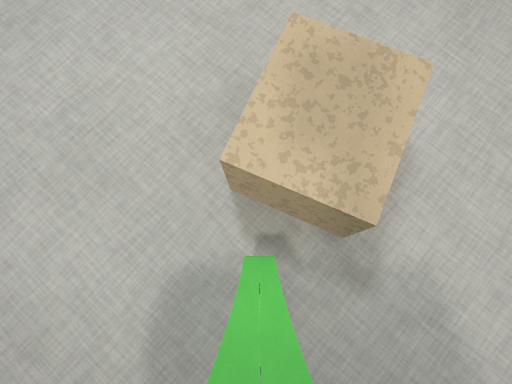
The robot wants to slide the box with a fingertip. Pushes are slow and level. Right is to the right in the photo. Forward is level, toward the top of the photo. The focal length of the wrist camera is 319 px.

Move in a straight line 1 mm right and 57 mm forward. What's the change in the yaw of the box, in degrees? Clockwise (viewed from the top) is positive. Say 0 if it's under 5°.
28

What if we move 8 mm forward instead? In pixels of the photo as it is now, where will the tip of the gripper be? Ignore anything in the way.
[259, 242]

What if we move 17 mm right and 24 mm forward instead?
[298, 205]

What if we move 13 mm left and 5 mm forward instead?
[228, 249]

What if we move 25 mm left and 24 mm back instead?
[195, 324]
